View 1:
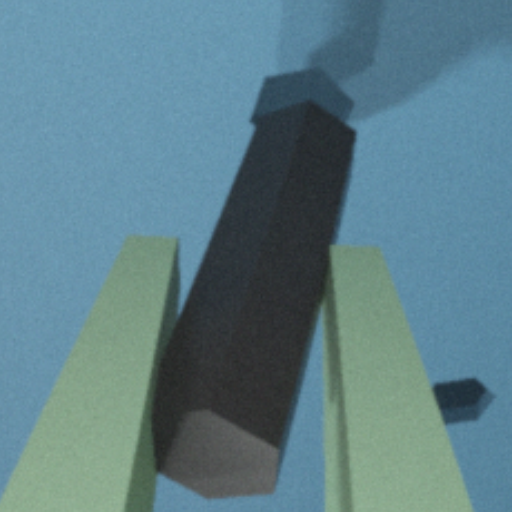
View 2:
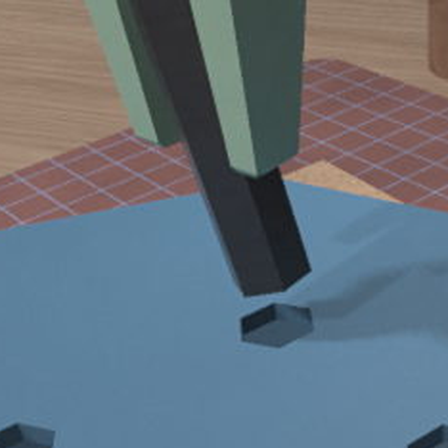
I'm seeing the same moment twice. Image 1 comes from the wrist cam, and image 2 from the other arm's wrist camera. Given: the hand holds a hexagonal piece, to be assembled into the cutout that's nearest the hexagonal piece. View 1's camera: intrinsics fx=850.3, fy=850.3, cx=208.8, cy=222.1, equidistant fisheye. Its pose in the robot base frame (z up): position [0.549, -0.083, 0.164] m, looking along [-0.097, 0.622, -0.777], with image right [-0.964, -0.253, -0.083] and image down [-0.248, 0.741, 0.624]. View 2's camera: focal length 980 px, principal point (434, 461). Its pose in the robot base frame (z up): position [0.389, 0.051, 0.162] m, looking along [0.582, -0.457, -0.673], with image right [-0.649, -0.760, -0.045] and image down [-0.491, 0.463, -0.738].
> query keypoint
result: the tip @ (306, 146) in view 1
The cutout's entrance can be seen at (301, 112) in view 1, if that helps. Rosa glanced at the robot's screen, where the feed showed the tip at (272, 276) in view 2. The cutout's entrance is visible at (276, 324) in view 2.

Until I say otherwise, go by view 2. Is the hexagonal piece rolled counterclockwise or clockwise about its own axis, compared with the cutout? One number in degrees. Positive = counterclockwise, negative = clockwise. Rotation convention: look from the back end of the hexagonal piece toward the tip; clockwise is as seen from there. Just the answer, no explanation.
15
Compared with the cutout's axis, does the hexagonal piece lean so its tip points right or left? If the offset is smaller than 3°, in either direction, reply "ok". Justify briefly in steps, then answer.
Tip at (272, 276)
30 mm back along its center line: (216, 113)
If it were straight, that would be at (243, 115)
The difference has a component of 27.0 px left
At about 6.24 px/mm, that's 27.0 / 6.24 = 4.3 mm
Its back end leans asin(4.3 / 30) = 8° that way, so its tip points right
So: Right
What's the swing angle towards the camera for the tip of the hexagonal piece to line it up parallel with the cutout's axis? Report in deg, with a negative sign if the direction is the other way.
-6
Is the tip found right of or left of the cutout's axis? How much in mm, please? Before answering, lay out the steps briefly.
Tip at (272, 276), cutout at (276, 324)
Gap along the axis ≈ 10.1 mm
Pushed straight in, it lands at (281, 323)
Its miss has a component of 4.8 px right
Scale that way ≈ 5.36 px/mm
Offset = 4.8 / 5.36 = 0.9 mm
So: Right, 0.9 mm
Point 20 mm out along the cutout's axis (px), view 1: (302, 195)
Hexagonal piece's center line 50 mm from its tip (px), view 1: (209, 452)
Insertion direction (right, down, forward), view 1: [0.08, -0.62, 0.78]
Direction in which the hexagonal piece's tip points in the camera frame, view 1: [0.26, -0.63, 0.73]
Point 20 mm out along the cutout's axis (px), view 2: (258, 229)
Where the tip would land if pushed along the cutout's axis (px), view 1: (305, 108)
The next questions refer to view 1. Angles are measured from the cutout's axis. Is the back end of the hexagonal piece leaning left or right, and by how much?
Left, 10°
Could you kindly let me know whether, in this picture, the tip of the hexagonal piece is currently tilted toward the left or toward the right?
The tip is tilted toward the right.
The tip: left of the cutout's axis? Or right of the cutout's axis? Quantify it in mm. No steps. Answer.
Right, 0.6 mm
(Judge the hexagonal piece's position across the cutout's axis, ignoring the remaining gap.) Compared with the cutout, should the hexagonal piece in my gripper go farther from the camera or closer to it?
It should go farther from the camera.
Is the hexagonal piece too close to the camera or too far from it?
Too close
